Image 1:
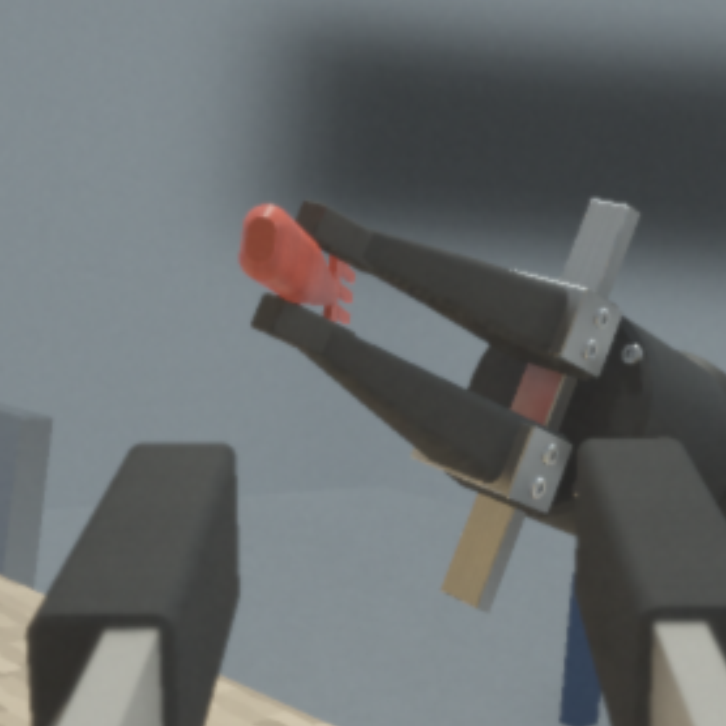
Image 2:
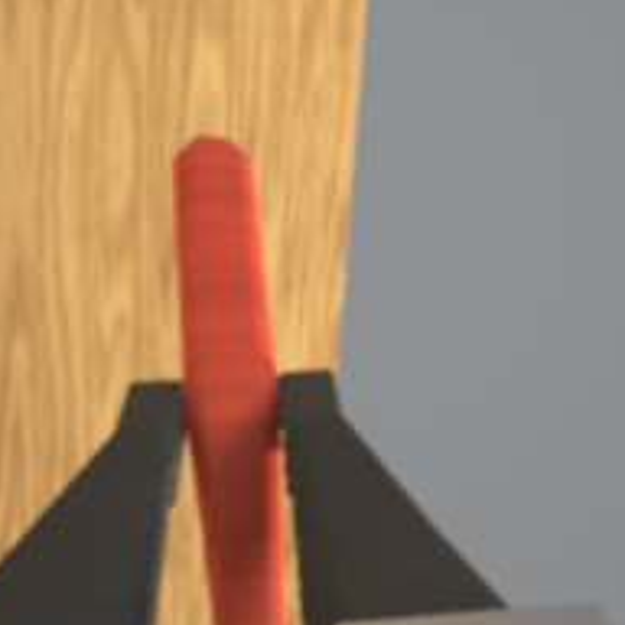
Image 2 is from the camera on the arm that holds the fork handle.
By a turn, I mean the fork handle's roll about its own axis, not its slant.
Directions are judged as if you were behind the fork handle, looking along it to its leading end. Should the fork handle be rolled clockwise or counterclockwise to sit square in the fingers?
counterclockwise
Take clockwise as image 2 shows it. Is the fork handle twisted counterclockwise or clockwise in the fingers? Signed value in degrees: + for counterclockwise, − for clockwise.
-16
